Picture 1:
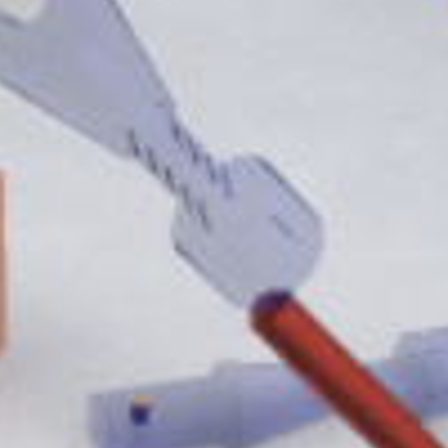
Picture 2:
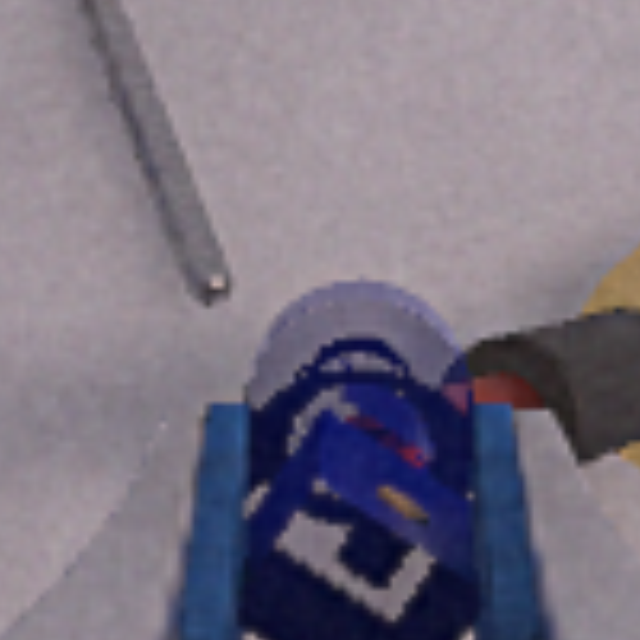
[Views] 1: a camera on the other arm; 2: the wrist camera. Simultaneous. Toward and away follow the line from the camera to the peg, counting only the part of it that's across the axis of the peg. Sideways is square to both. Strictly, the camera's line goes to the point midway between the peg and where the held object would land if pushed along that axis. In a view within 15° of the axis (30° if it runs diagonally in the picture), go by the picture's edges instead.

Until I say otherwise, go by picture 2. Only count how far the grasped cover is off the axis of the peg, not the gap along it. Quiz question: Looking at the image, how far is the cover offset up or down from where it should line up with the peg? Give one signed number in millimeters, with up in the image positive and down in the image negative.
+5.3 mm
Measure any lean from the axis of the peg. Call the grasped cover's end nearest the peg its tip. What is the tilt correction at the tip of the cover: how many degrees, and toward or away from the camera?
15° toward the camera
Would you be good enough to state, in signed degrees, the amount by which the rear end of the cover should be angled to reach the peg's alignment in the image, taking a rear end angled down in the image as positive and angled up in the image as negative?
-9°
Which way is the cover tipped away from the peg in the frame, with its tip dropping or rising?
rising
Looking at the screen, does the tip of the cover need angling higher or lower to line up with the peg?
Lower
